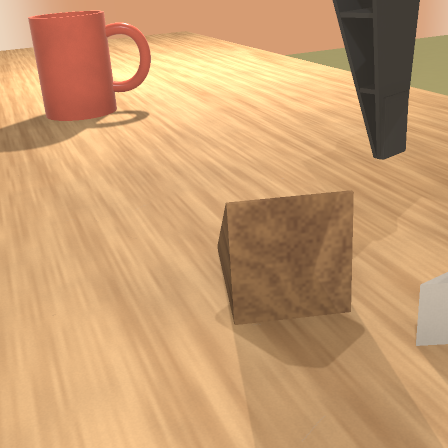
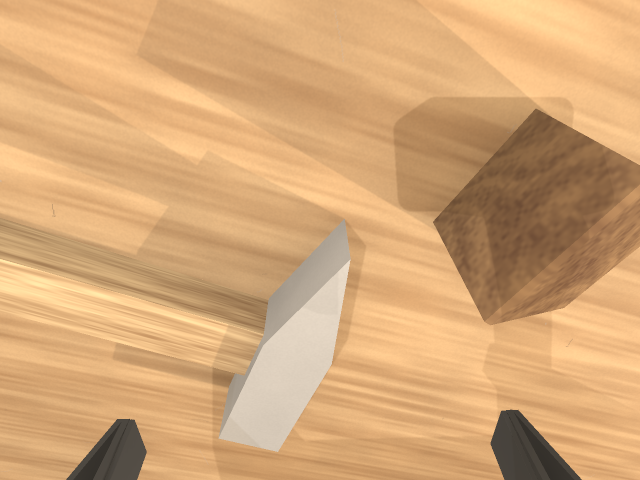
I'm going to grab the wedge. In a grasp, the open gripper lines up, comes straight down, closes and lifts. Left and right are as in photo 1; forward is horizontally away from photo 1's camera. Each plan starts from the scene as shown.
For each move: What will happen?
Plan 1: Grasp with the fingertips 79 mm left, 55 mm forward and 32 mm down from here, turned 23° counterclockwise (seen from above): It slips out of the fingers as they lift.
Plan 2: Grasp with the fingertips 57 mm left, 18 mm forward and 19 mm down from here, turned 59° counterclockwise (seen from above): It's held firmly, and lifts cleanly.
